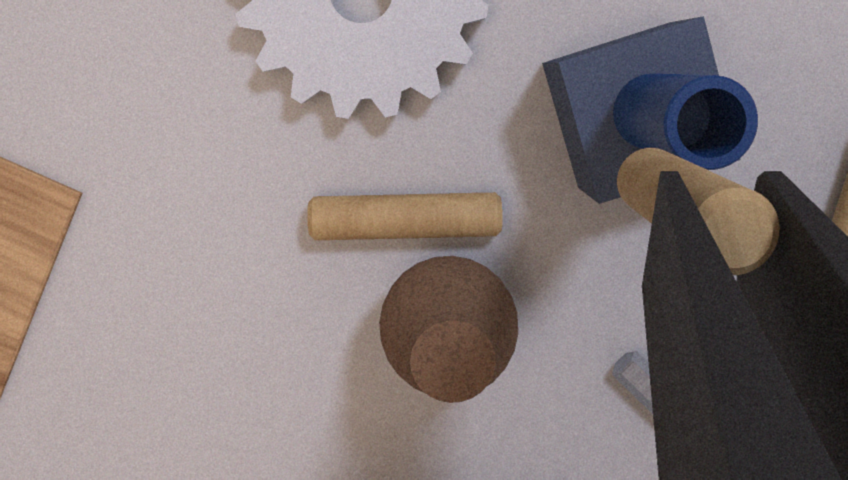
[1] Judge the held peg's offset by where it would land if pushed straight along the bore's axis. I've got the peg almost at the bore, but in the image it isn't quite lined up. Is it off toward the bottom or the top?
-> bottom

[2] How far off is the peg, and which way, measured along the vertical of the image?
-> 11.1 mm toward the bottom

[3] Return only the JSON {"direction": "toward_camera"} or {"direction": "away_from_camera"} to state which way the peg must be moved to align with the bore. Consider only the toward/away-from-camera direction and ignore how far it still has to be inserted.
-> {"direction": "away_from_camera"}

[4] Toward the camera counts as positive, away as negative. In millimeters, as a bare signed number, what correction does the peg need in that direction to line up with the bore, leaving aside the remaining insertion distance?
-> -7.7
